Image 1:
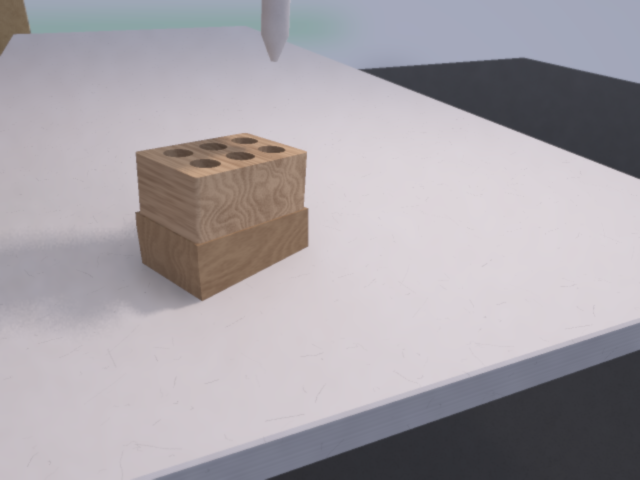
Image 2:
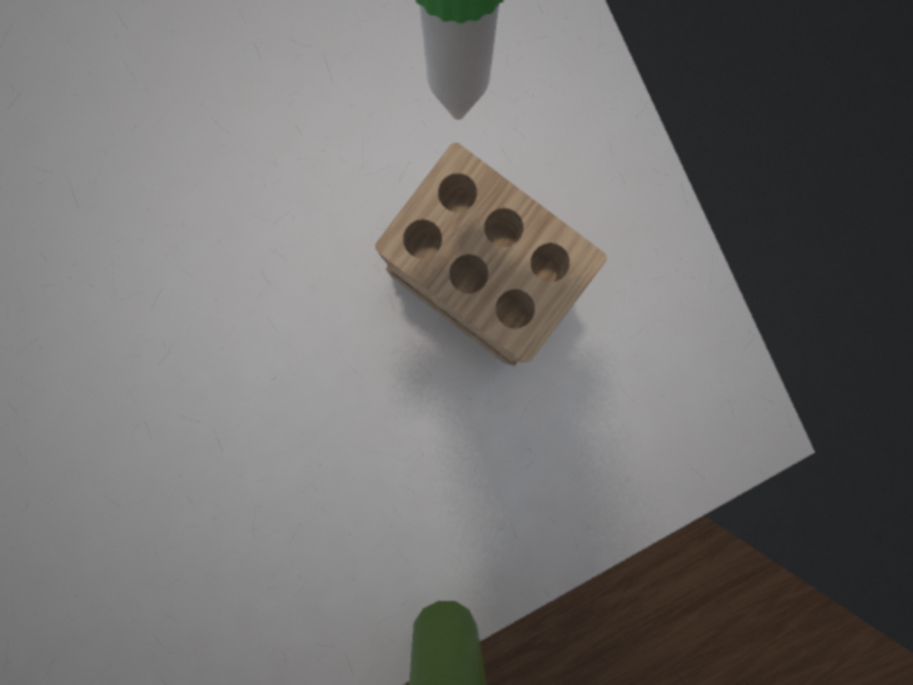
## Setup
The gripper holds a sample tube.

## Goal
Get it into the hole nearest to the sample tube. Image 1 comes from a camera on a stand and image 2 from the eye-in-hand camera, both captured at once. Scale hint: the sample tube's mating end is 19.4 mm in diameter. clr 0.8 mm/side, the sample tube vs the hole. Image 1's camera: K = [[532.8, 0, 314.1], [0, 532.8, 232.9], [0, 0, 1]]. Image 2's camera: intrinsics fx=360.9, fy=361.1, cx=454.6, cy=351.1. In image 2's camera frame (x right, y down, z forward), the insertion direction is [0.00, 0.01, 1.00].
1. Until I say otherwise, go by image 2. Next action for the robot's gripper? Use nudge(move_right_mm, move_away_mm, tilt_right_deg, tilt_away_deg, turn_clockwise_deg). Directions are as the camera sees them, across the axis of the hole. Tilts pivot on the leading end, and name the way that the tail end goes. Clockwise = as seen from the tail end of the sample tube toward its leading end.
nudge(0.0, 0.2, 0, 0, 0)

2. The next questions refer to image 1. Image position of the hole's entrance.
[271, 149]

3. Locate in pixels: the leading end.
[274, 61]

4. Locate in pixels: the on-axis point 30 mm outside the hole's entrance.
[272, 109]

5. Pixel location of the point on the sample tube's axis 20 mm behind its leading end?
[275, 31]

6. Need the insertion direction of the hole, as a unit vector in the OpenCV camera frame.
[-0.06, 0.91, 0.41]

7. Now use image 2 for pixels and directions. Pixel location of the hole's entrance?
[457, 192]

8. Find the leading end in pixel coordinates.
[458, 113]

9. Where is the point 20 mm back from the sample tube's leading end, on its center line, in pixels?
[458, 68]

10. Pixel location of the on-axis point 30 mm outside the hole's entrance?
[457, 162]

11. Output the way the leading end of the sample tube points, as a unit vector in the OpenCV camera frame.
[0.00, 0.01, 1.00]

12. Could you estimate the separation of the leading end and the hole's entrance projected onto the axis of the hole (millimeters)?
63.5

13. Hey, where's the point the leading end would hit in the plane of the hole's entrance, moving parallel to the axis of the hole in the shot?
[457, 193]

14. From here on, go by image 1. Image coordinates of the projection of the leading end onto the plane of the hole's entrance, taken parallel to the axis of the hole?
[271, 149]

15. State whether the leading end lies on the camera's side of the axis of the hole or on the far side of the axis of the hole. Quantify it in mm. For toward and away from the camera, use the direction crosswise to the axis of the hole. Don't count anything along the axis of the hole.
0.0 mm
